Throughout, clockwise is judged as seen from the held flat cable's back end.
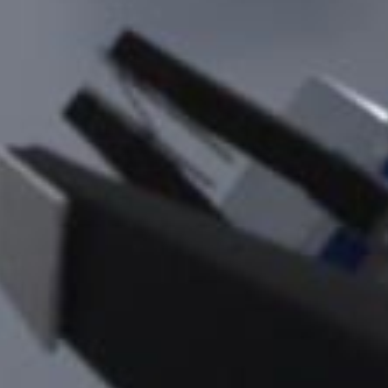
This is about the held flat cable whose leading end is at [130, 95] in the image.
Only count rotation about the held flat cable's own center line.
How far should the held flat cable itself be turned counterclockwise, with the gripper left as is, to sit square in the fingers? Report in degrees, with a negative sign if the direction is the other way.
-19
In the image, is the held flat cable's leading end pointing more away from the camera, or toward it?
Toward
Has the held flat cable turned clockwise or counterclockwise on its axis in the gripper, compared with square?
Counterclockwise
